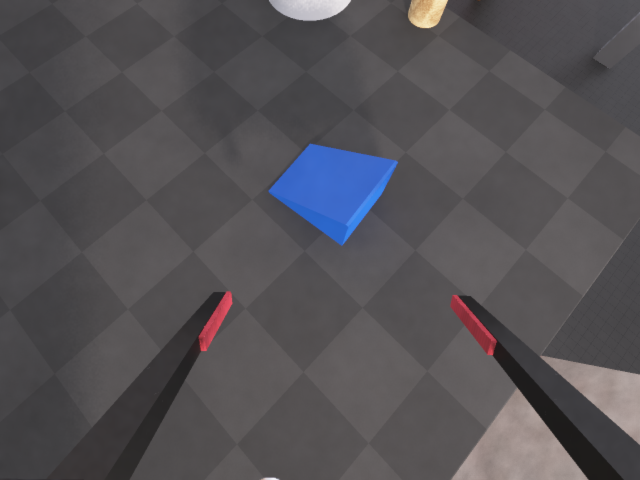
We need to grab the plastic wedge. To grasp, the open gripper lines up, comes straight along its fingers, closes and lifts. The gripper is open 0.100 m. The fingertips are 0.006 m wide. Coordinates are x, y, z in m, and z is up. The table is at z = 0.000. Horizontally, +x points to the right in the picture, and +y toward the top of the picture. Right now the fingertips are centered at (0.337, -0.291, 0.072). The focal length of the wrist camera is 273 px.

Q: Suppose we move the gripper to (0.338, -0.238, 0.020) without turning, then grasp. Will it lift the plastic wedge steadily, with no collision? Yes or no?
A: No

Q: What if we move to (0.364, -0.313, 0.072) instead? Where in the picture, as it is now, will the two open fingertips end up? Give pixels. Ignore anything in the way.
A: (290, 349) and (520, 353)

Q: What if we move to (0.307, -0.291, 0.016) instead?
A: (212, 301) and (365, 304)

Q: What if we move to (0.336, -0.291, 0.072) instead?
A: (231, 297) and (450, 300)

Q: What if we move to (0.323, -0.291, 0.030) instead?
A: (231, 300) and (396, 303)

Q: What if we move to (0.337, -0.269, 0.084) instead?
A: (227, 244) and (457, 248)

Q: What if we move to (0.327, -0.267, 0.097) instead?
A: (191, 231) and (448, 235)

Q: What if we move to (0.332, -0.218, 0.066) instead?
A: (238, 162) and (420, 164)

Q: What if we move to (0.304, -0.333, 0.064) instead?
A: (155, 394) and (380, 397)
